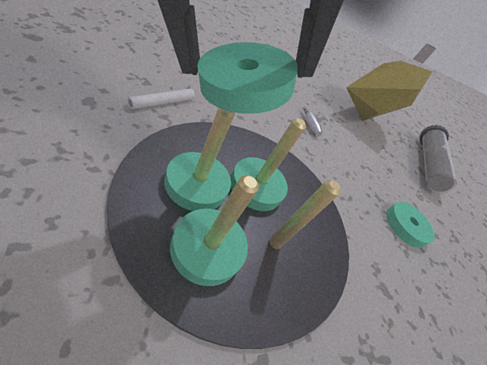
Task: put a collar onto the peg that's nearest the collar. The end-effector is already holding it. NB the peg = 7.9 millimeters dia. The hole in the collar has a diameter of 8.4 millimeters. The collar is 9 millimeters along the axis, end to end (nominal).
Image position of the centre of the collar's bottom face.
[247, 85]
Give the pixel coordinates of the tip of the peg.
[227, 109]
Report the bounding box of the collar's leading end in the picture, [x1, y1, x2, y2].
[200, 62, 293, 114]
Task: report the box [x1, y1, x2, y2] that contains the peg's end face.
[222, 105, 232, 112]
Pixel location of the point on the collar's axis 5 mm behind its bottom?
[247, 73]
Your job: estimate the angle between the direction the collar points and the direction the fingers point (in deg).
0
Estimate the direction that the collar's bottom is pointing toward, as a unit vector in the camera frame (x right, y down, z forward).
[-0.02, 0.63, 0.78]
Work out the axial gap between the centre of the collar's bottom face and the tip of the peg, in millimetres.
14.8
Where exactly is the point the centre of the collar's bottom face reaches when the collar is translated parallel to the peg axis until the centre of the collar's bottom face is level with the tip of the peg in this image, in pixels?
[234, 114]
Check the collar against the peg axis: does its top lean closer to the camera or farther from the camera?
Closer
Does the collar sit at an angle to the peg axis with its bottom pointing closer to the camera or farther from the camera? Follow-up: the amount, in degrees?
6 degrees farther
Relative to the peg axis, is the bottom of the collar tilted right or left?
Right
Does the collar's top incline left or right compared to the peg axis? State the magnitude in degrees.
20 degrees left
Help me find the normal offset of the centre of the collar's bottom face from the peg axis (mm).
4.1
